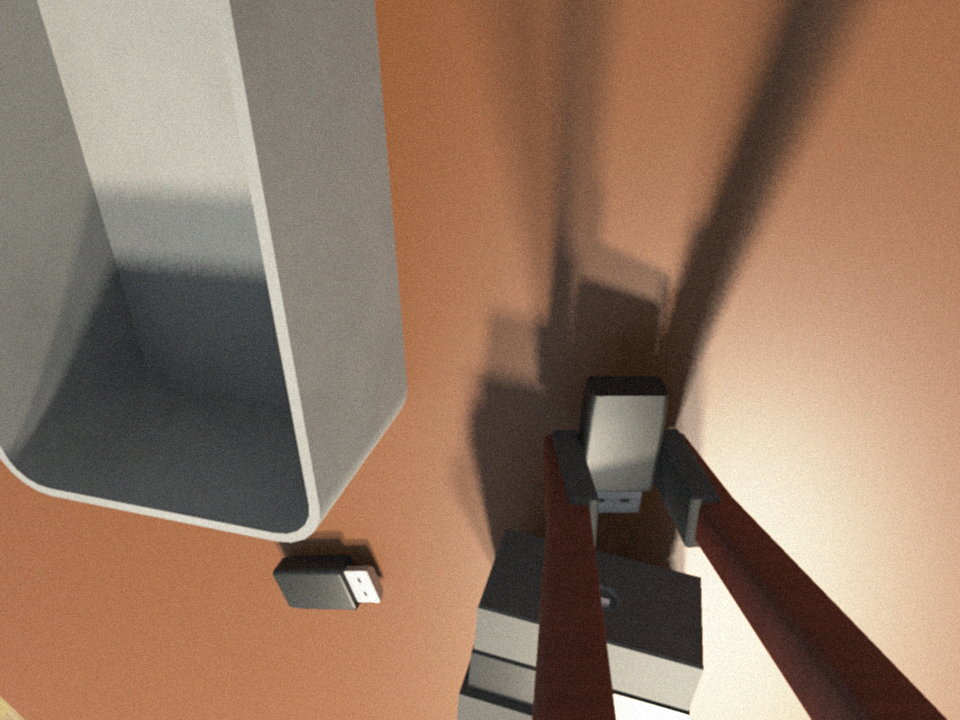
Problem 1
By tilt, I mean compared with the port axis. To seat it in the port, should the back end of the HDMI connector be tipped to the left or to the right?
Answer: right
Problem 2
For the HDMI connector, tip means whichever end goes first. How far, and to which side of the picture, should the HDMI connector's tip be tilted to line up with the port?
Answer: 3° to the left
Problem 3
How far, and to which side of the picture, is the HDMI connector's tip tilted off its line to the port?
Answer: 3° to the right
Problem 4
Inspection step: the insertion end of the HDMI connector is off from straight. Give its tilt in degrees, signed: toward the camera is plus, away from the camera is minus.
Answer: -2°
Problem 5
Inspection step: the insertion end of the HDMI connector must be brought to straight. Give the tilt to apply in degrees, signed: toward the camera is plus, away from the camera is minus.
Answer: 2°
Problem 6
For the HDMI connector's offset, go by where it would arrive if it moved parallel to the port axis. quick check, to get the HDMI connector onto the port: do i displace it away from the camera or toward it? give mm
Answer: toward the camera, 18.4 mm
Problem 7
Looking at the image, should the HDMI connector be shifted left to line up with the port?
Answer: Yes
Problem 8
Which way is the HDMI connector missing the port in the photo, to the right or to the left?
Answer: It's missing it to the right.
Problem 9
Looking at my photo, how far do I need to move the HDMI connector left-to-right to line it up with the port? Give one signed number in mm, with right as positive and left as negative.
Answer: -1.0 mm
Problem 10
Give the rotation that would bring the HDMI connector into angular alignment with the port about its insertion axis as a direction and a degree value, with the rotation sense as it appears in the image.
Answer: clockwise 17 deg
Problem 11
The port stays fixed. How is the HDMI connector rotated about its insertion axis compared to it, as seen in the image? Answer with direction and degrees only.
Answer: counterclockwise 17 degrees
